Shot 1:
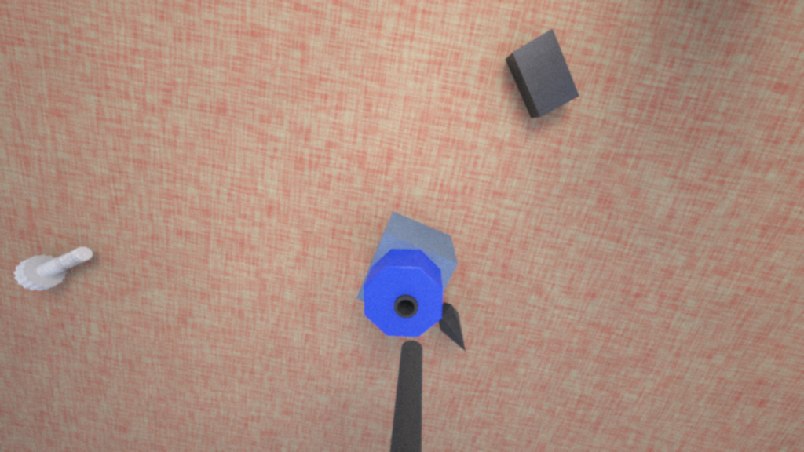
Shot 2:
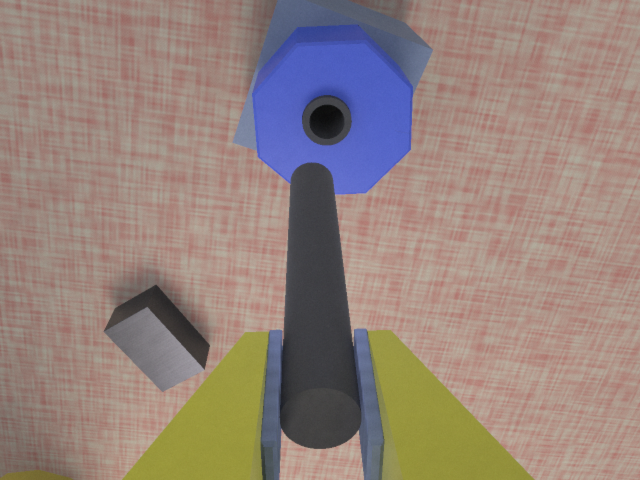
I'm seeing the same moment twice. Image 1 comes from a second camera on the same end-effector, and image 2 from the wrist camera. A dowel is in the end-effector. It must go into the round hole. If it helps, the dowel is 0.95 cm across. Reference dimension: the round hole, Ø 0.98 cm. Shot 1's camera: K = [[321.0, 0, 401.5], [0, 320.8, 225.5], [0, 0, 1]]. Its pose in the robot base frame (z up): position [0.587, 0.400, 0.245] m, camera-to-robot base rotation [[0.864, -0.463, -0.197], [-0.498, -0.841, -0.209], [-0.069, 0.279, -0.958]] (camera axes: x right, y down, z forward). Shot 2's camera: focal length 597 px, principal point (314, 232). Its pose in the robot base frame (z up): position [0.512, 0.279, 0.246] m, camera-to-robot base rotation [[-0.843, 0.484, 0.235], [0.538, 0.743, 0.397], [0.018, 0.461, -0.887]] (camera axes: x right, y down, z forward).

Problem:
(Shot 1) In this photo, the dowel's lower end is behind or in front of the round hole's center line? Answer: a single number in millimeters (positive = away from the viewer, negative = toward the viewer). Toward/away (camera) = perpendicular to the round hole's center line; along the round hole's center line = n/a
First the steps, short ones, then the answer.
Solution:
Shot 1: tip at (411, 349), round hole at (405, 307)
Shot 2: tip at (311, 182), round hole at (326, 121)
Let g be the gap along the axis, d the offset away from shot 1's camera, and s the offset to the right in shot 1
s ≈ 4.7 mm
In shot 1 it looks 17.4 mm out along the axis: 0.51 g + 0.86 d - 0.02 s = 17.4
In shot 2 it looks 12.6 mm out along the axis: 0.29 g - 0.94 d - 0.15 s = 12.6
Solving: g = 38.3 mm, d = -2.3 mm
Final answer: -2.3
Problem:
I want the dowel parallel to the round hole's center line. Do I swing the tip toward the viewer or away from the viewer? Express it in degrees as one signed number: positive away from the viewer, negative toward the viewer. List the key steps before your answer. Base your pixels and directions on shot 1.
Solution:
Tip at (411, 349)
30 mm back along its center line: (408, 404)
If it were straight, that would be at (408, 404)
The difference has a component of 0.0 px away from the viewer
At about 2.29 px/mm, that's 0.0 / 2.29 = 0.0 mm
Its back end leans asin(0.0 / 30) = 0° that way
Final answer: 0
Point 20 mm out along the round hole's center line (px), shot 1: (403, 328)
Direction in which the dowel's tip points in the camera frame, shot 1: [0.07, -0.28, 0.96]
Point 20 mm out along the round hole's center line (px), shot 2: (329, 146)
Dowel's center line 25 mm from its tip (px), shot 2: (313, 235)
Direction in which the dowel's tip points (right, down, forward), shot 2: [-0.02, -0.46, 0.89]
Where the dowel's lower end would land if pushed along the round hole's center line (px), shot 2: (309, 129)
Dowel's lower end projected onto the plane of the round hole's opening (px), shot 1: (414, 304)
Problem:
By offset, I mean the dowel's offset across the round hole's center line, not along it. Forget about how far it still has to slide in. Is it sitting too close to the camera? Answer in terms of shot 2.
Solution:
No
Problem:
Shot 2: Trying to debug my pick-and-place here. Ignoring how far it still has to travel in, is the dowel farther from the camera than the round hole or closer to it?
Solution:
Farther
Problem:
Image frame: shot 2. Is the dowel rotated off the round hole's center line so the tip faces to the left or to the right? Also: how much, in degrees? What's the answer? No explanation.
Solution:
0°
